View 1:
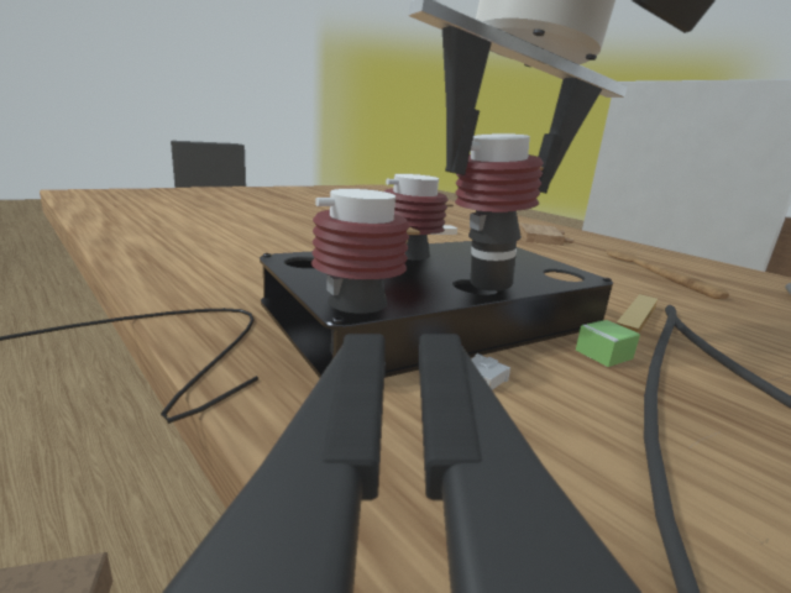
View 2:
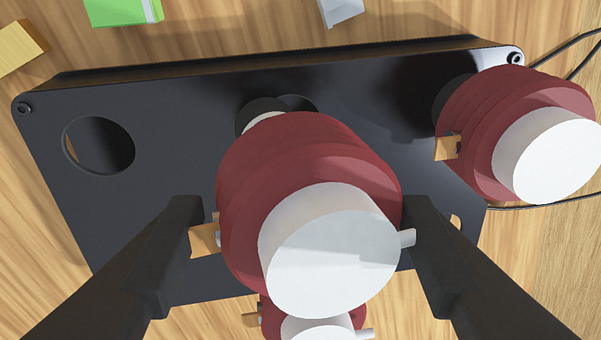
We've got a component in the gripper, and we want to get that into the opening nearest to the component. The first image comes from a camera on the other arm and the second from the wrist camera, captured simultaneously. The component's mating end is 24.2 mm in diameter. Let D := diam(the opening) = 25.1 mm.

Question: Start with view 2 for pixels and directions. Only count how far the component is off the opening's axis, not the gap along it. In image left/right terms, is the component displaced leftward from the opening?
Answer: Yes
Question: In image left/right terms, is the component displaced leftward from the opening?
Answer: Yes
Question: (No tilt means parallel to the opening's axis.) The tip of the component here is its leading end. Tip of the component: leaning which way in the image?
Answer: Left
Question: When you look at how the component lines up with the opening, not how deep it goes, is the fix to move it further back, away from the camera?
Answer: Yes
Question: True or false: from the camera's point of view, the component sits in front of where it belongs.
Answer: True
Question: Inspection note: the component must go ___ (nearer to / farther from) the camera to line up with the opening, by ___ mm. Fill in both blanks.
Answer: Farther from, 3.0 mm
